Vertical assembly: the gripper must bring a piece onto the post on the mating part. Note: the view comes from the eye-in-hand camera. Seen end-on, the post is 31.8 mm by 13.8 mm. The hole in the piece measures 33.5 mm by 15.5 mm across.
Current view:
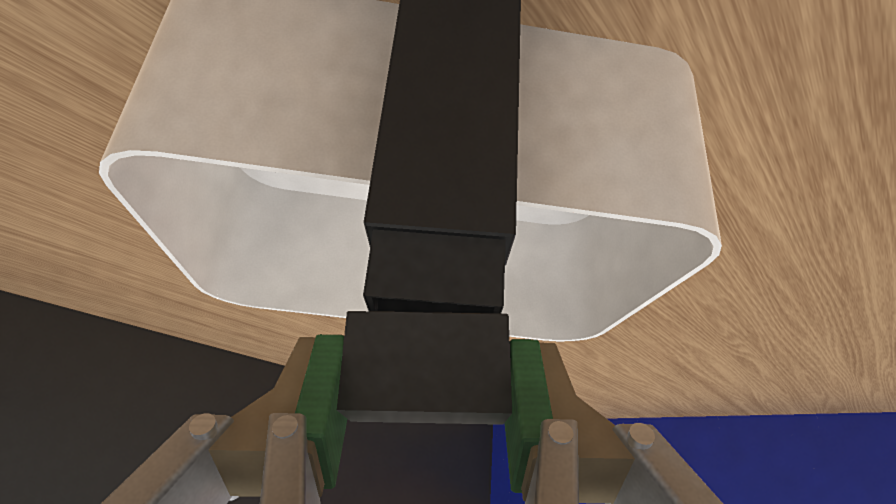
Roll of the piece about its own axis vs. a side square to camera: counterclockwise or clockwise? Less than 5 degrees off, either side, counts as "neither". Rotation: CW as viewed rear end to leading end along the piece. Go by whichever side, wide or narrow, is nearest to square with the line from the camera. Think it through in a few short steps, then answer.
Across its leading end, its midline runs from x=353, y=322 to x=504, y=325
Square to the camera, that would run from x=353, y=321 to x=504, y=326
So it's rolled about 2° counterclockwise
Answer: neither

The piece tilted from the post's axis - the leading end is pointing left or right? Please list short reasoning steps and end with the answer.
Leading end at x=428, y=324
20 mm back along its center line: x=425, y=410
If it were straight, that would be at x=420, y=410
The difference has a component of 5.2 px right
At about 4.47 px/mm, that's 5.2 / 4.47 = 1.2 mm
Its rear end leans asin(1.2 / 20) = 3° that way, so its leading end points left
Answer: left

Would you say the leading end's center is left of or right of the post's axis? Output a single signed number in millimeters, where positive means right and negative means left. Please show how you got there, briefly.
Leading end at x=428, y=324, post at x=433, y=310
Gap along the axis ≈ 2.5 mm
Pushed straight on, it lands at x=429, y=314
Its miss has a component of 3.0 px left
Scale that way ≈ 4.17 px/mm
Offset = 3.0 / 4.17 = 0.7 mm
Answer: -0.7

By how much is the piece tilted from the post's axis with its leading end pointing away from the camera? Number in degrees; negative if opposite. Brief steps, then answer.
Leading end at x=428, y=324
20 mm back along its center line: x=425, y=410
If it were straight, that would be at x=420, y=410
The difference has a component of 0.1 px closer to the camera
At about 0.64 px/mm, that's 0.1 / 0.64 = 0.2 mm
Its rear end leans asin(0.2 / 20) = 1° that way, so its leading end points farther from the camera
Answer: 1

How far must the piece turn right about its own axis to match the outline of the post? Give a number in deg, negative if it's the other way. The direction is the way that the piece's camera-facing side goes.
1

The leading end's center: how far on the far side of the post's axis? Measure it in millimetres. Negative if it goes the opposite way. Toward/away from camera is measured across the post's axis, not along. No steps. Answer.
2.8

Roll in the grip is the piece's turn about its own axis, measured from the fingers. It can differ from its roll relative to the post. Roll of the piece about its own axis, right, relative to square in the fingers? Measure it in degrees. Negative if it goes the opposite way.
-1
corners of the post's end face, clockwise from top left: x=362, y=295, x=503, y=306, x=496, y=324, x=369, y=314
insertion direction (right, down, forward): [0.08, -0.90, 0.42]
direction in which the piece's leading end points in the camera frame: [0.02, -0.90, 0.43]
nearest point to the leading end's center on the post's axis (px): x=432, y=320
